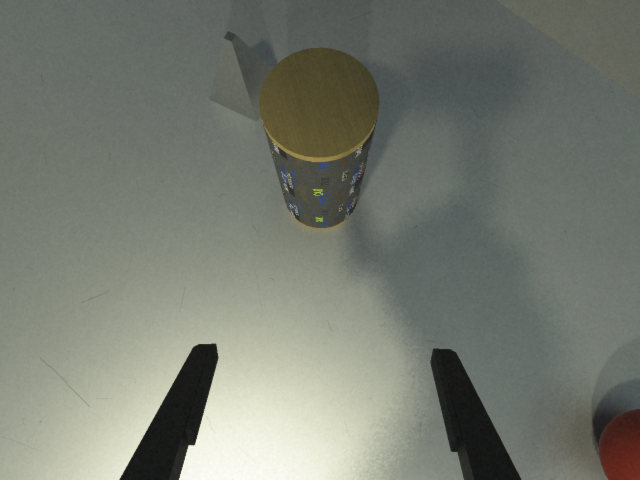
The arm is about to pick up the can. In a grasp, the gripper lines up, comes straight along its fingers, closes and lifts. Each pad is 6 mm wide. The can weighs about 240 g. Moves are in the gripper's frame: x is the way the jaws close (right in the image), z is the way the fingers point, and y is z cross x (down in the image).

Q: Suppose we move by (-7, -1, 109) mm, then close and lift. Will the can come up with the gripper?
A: No.
